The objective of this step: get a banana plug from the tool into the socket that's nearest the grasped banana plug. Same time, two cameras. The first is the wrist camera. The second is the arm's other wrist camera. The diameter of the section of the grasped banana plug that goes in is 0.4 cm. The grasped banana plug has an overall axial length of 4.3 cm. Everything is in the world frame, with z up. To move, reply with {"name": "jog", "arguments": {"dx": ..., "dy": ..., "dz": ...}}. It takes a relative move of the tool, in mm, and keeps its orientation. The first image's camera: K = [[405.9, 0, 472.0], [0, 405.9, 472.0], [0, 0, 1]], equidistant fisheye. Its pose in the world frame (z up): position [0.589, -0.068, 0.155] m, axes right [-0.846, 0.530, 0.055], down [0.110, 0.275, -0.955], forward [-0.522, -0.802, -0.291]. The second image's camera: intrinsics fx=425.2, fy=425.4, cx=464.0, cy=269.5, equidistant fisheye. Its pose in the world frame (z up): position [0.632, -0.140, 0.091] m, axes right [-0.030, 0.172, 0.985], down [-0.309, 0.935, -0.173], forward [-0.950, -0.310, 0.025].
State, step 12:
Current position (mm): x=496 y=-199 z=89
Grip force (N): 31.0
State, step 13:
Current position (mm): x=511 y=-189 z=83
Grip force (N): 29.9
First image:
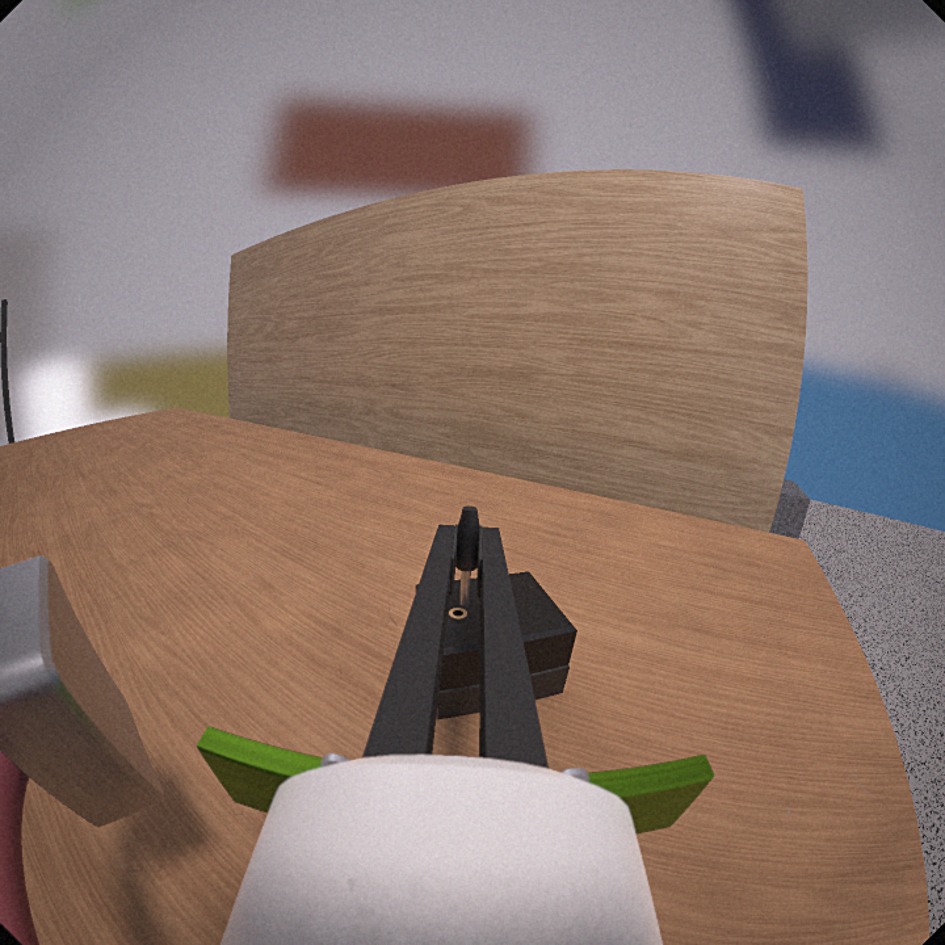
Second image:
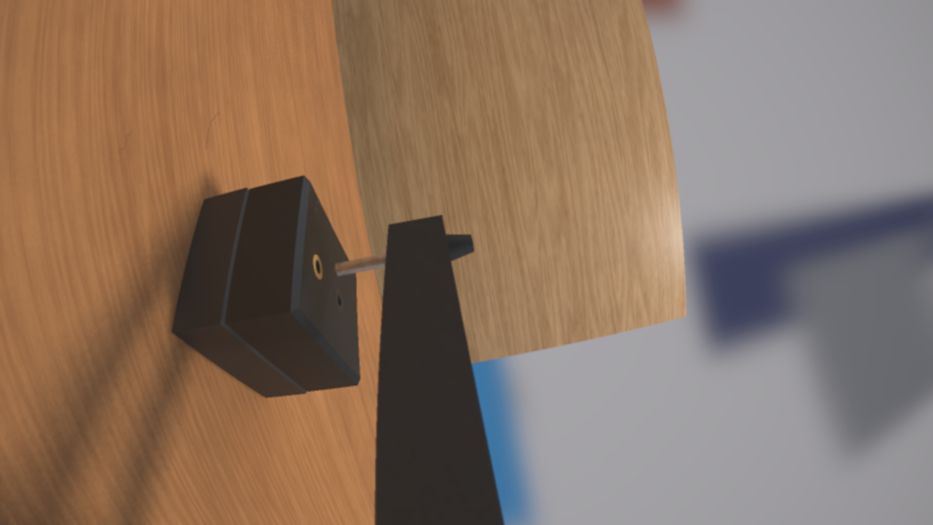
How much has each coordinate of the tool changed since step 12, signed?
x=15 y=10 z=-6

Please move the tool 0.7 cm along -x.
{"name": "jog", "arguments": {"dx": -7, "dy": 0, "dz": 0}}

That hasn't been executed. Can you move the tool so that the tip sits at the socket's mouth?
{"name": "jog", "arguments": {"dx": 2, "dy": -1, "dz": -5}}
